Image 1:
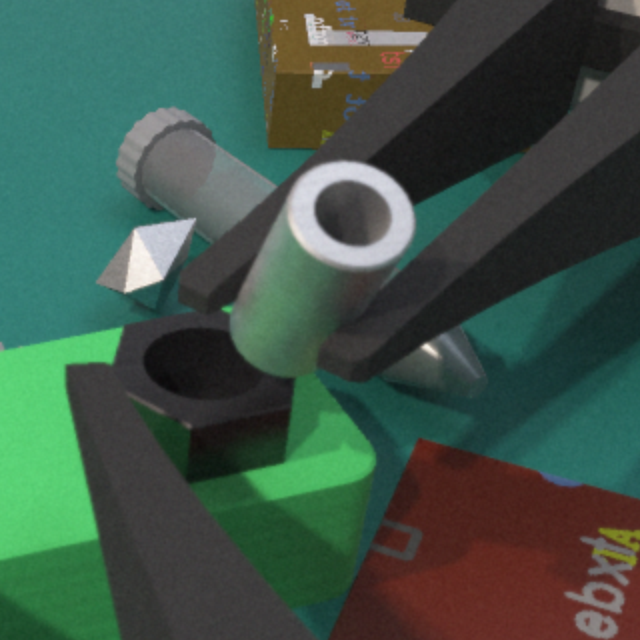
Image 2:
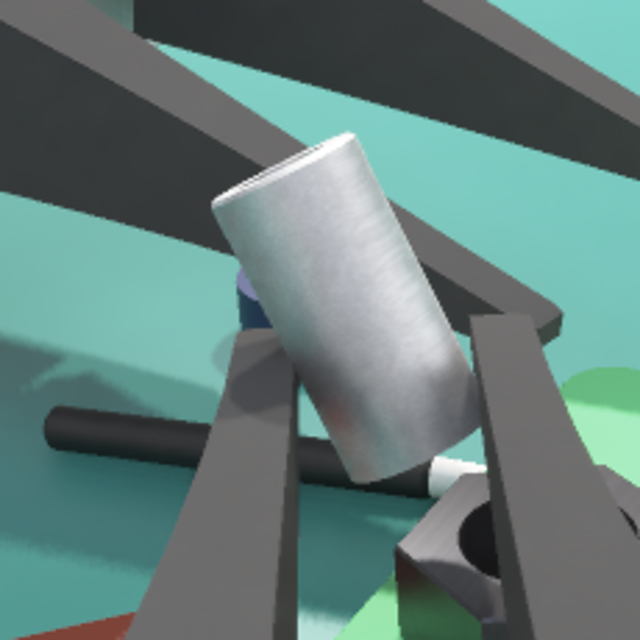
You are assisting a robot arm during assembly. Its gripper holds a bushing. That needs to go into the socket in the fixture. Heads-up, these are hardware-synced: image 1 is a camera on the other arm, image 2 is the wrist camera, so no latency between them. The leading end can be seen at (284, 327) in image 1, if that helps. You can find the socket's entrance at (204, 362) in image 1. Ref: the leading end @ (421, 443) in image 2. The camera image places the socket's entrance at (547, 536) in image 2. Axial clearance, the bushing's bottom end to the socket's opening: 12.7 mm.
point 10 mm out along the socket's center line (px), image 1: (208, 311)
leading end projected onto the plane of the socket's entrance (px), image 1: (275, 394)
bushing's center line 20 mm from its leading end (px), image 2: (334, 272)
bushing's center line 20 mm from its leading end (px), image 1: (324, 260)
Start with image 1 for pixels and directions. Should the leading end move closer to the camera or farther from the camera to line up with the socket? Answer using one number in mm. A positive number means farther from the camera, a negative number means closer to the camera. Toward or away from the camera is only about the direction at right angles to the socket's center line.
6.5
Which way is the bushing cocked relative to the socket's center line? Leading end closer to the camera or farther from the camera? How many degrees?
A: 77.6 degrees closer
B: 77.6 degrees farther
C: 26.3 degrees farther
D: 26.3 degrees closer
C
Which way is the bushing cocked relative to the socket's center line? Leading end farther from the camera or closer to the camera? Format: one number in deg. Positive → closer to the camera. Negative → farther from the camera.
-26.3
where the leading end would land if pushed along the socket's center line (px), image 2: (426, 546)
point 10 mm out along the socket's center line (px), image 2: (547, 455)
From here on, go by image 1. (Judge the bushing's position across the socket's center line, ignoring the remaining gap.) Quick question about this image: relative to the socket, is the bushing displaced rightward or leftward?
It's displaced rightward.
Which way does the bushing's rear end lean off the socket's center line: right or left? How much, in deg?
10.8 degrees right
